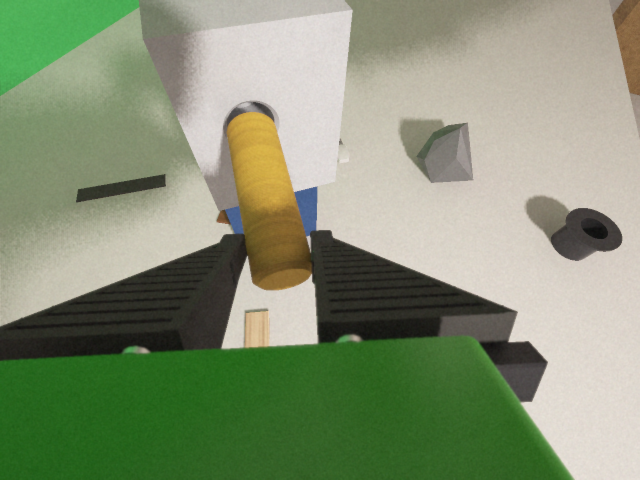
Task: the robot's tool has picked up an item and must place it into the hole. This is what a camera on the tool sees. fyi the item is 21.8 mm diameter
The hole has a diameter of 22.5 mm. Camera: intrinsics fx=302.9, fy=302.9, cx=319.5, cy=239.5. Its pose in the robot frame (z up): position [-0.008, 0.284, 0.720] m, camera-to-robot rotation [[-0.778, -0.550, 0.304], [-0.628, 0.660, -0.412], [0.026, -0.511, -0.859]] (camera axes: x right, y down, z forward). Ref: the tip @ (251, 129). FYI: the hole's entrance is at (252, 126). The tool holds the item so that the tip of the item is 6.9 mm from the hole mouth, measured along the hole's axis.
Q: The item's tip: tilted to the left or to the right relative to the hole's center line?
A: Right

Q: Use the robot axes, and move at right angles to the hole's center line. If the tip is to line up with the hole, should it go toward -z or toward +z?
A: -z

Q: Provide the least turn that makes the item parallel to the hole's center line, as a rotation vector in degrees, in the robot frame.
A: [2, 3, 4]

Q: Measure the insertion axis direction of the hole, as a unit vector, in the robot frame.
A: [0.85, -0.53, 0.00]

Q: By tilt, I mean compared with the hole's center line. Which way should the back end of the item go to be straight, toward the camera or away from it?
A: Toward the camera, by 3°.

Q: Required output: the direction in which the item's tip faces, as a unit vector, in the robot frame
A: [0.81, -0.59, 0.05]

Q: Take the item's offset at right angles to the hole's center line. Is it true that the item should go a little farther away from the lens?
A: Yes

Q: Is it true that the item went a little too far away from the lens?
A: No

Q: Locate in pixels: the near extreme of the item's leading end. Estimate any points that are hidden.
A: (245, 113)

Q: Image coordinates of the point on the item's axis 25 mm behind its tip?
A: (260, 172)

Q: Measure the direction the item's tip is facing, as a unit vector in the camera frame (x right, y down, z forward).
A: [-0.26, -0.86, 0.44]

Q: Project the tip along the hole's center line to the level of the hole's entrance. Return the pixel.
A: (248, 120)

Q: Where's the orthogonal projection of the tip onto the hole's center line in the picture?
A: (255, 136)
